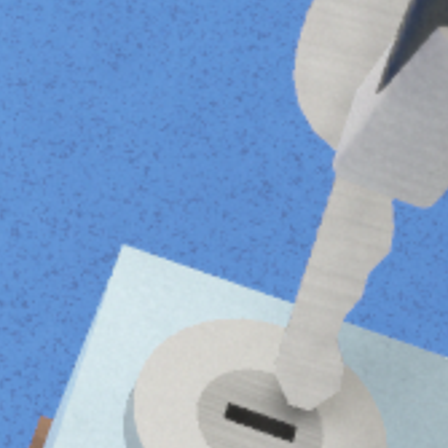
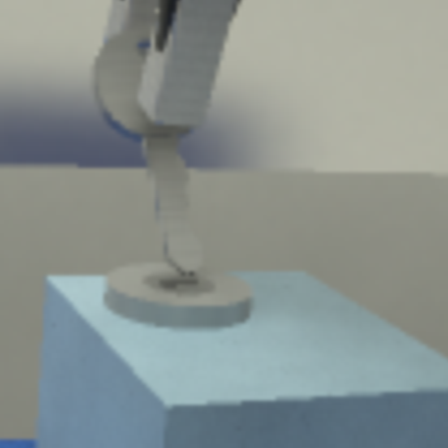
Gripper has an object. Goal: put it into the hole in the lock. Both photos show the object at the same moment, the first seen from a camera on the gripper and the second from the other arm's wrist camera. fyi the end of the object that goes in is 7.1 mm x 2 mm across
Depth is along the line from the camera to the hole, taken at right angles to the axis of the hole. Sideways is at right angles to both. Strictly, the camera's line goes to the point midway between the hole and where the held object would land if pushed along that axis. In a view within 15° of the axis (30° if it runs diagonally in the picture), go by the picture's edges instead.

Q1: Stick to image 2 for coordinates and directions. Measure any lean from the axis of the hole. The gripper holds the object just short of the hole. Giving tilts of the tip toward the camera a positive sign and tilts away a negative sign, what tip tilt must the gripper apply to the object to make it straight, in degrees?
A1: -30°

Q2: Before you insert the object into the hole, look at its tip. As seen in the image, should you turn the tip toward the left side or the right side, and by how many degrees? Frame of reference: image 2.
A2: The left side, 17 degrees

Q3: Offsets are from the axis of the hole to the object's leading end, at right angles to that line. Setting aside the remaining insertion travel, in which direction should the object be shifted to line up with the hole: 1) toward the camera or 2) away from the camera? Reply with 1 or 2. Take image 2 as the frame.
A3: 1

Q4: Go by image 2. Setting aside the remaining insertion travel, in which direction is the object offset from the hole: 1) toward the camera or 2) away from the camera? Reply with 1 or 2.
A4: 2

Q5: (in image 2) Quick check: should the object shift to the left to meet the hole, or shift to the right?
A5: It should shift to the left.

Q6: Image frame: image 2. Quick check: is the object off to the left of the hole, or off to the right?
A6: It's off to the right.

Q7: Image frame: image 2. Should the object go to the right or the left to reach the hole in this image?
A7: The left
